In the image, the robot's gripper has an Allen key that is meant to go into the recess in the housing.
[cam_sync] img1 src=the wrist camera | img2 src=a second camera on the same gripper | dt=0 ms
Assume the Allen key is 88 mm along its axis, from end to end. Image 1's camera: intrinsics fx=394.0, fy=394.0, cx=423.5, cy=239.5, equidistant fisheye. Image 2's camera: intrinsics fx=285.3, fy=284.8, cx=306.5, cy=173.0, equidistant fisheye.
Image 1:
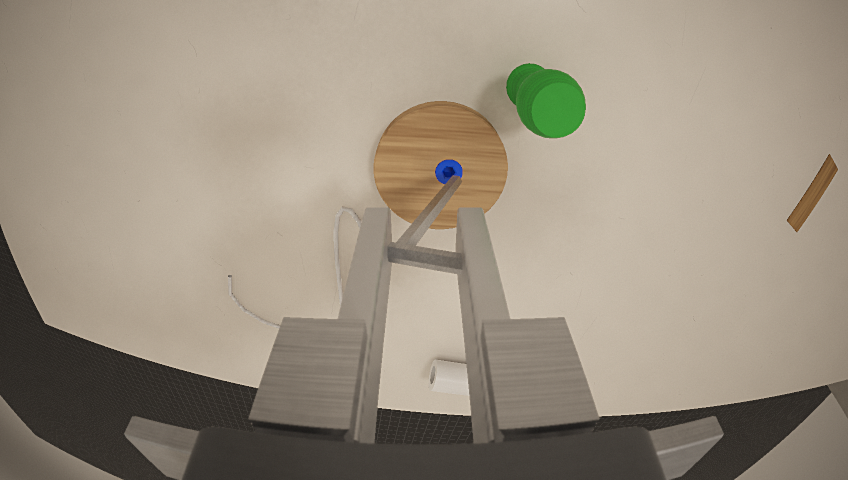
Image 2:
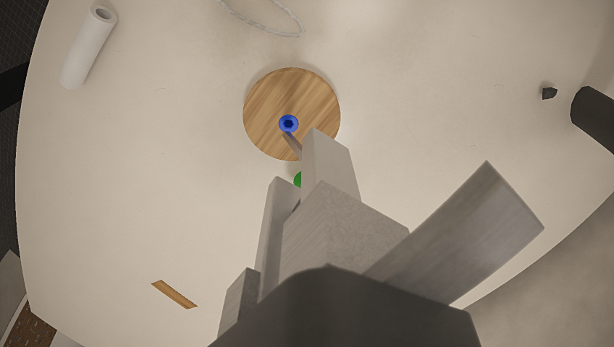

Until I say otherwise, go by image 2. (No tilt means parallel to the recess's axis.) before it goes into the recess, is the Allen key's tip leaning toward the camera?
no

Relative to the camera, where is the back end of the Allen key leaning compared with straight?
Toward the camera

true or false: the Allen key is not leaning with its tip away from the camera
false

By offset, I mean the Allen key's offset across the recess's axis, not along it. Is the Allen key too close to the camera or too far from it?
Too far

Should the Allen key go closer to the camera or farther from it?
Closer

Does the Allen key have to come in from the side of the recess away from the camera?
Yes

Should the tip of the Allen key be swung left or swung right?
It should be swung right.

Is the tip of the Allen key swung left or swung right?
It's swung left.
